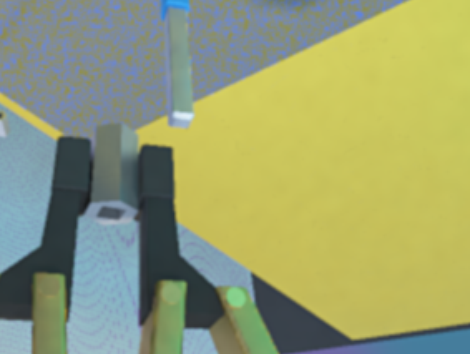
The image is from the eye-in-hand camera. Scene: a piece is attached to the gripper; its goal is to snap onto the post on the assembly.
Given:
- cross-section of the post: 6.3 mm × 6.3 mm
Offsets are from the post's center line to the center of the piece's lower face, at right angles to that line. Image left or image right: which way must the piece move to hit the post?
Image right

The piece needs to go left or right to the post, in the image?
Right

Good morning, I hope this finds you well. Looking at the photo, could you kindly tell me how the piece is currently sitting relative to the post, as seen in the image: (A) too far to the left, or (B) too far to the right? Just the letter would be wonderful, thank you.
A

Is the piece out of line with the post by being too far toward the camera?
No

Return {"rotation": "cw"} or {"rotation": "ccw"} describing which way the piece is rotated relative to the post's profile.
{"rotation": "cw"}

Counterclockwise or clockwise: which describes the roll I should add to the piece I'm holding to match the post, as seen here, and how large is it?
Counterclockwise, 10°.

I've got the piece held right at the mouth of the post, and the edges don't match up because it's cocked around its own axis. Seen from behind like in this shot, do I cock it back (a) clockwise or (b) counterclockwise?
b
